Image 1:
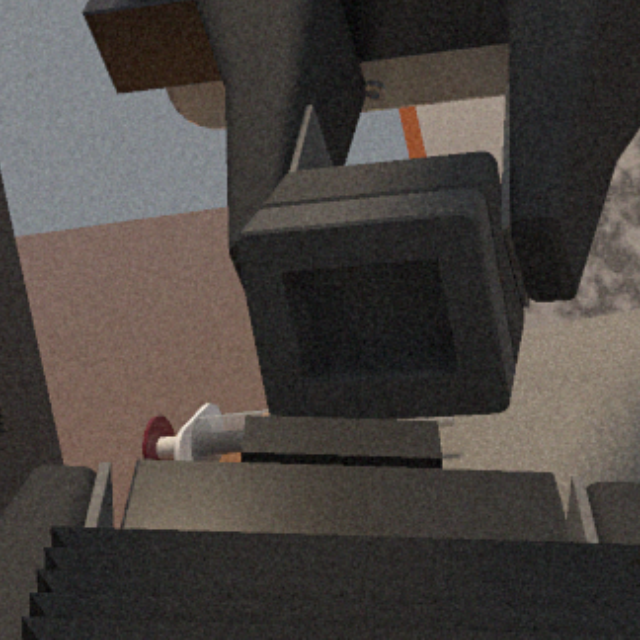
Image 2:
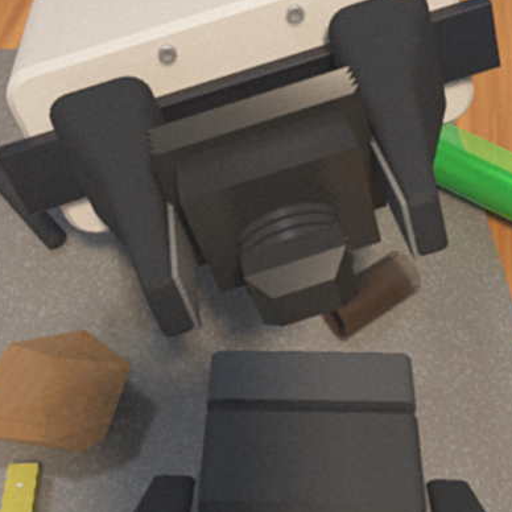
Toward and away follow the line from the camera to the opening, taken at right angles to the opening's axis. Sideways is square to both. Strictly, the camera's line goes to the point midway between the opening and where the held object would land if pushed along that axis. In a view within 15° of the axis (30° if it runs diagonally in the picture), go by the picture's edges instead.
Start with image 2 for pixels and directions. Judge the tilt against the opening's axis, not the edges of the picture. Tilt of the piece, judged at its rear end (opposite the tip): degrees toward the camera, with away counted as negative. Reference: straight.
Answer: -6°

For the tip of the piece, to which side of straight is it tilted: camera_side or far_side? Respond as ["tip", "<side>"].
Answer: ["tip", "camera_side"]

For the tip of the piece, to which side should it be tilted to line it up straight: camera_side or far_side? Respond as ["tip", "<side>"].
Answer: ["tip", "far_side"]

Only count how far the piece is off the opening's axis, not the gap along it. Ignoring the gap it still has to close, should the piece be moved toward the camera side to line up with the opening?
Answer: Yes

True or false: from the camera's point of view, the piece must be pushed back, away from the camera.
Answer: False

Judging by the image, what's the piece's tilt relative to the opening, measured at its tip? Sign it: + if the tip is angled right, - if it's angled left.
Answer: 12°
